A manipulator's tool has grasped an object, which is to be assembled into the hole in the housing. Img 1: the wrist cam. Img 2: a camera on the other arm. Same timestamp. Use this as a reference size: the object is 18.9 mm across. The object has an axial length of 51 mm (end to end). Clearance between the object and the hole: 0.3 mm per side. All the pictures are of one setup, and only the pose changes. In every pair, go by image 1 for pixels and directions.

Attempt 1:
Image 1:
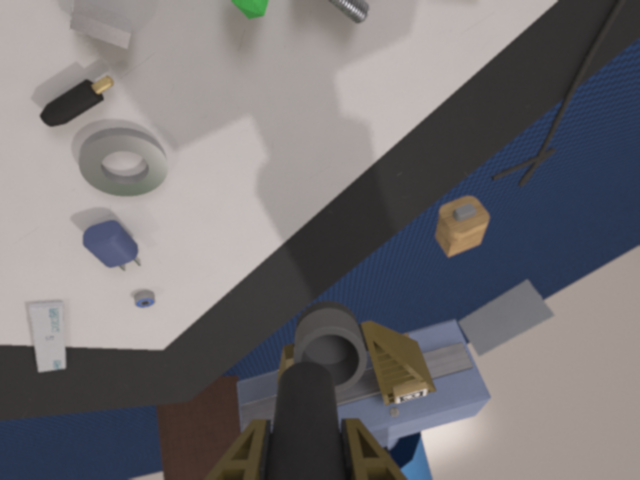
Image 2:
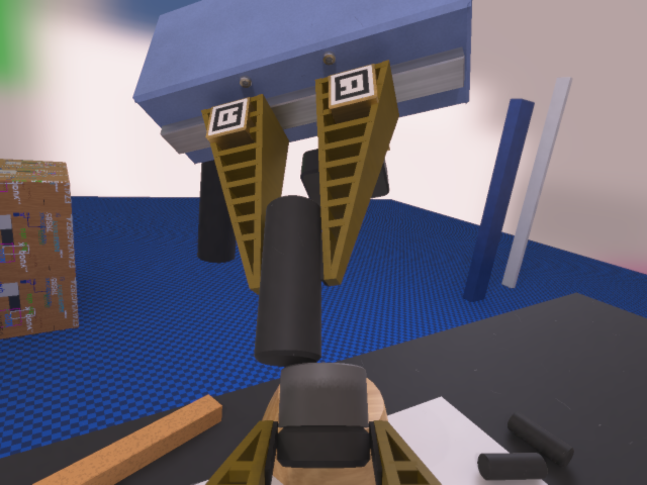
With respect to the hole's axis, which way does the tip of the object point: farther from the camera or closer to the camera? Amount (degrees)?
0°

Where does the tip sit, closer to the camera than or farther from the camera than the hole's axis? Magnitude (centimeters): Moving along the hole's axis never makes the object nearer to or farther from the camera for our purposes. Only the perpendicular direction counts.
Farther, 0.75 cm

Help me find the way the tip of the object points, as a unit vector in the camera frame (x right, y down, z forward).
[-0.03, -0.23, 0.97]

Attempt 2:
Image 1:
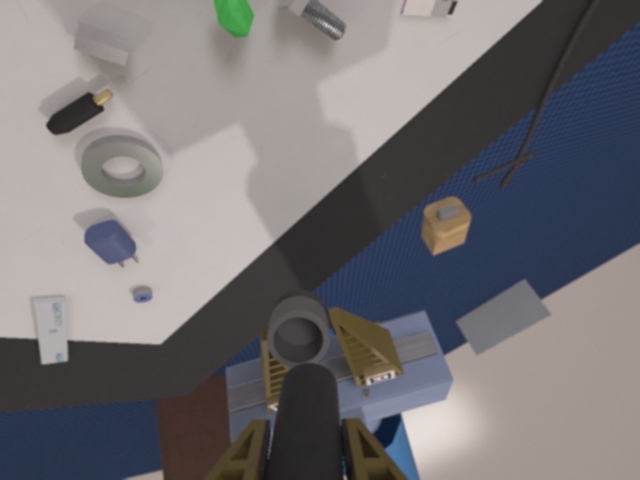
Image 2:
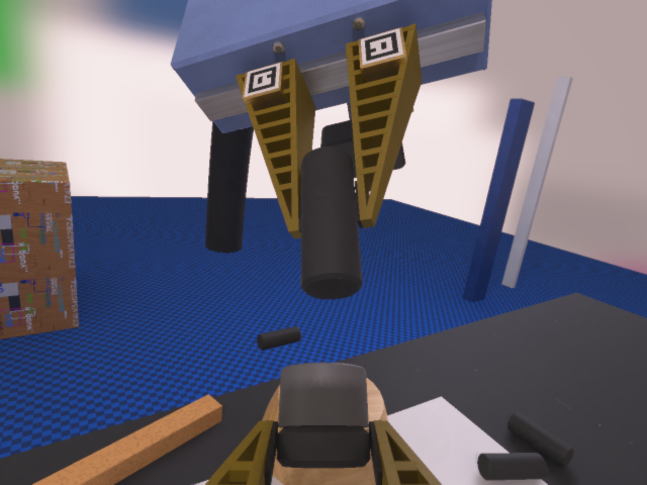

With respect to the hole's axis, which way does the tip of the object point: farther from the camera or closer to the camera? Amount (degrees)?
Farther, 1°

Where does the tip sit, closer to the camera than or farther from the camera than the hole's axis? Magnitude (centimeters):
Farther, 0.48 cm

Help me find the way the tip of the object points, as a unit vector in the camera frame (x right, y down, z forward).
[0.00, -0.21, 0.98]

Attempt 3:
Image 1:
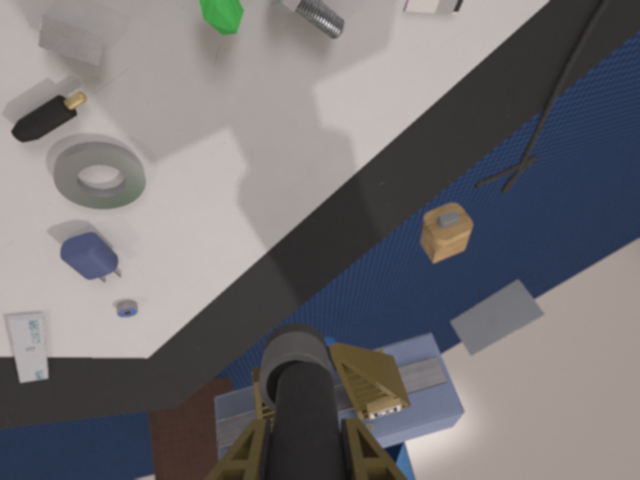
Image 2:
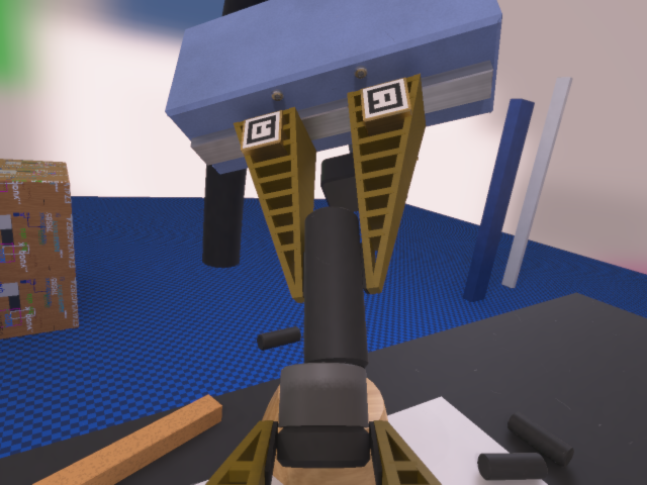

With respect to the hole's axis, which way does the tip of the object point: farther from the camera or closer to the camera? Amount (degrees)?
0°

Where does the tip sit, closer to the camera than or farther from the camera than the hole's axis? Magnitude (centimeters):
Closer, 0.06 cm

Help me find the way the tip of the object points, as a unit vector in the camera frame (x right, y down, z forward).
[-0.03, -0.23, 0.97]

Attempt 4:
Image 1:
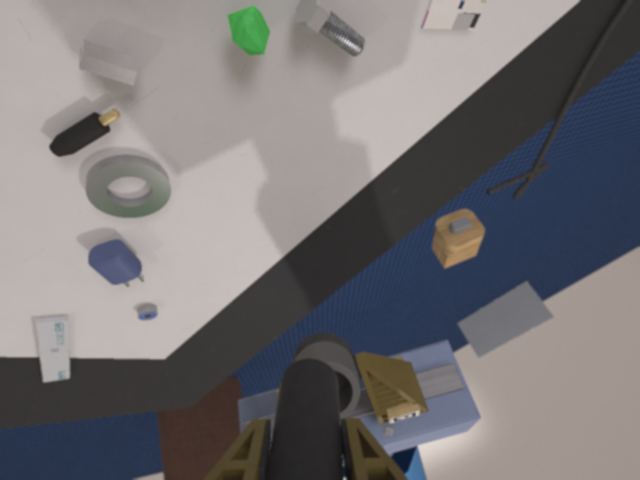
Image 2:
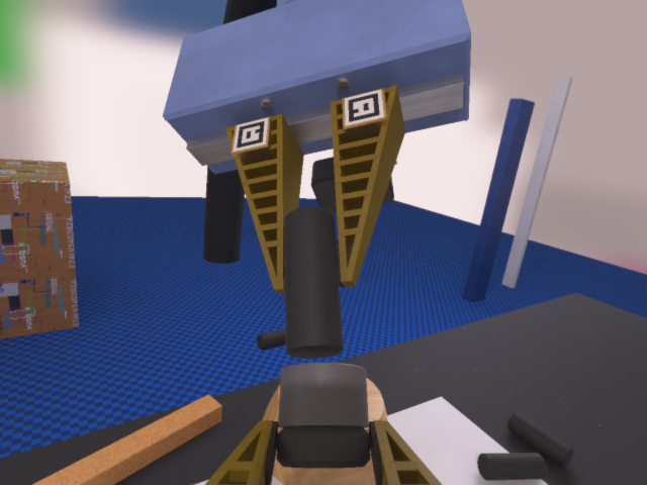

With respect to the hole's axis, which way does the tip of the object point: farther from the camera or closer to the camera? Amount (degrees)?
Closer, 3°

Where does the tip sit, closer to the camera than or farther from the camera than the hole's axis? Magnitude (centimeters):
Closer, 0.99 cm

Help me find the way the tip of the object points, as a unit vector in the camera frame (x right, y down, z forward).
[0.01, -0.29, 0.96]

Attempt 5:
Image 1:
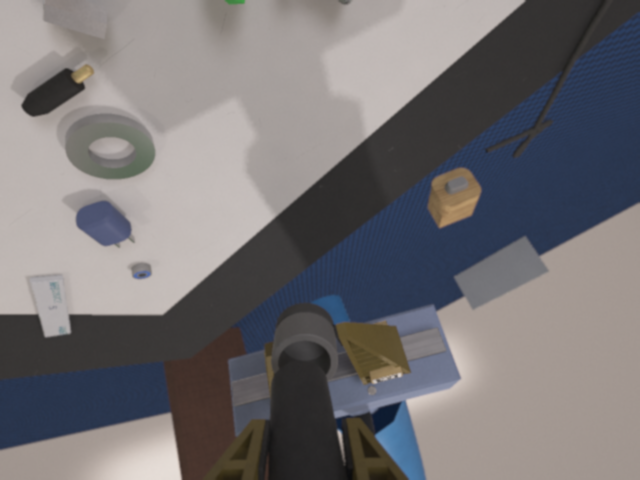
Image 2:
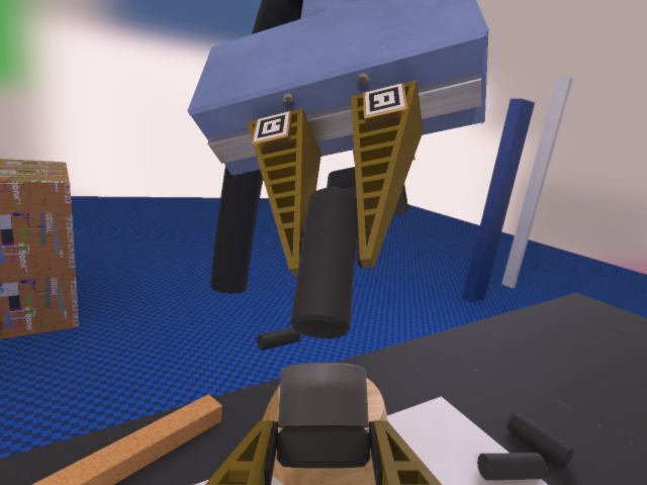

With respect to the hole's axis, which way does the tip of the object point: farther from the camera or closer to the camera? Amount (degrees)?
Farther, 6°

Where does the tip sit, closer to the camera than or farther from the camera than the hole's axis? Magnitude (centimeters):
Closer, 0.14 cm

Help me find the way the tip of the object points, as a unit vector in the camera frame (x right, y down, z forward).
[-0.10, -0.25, 0.96]
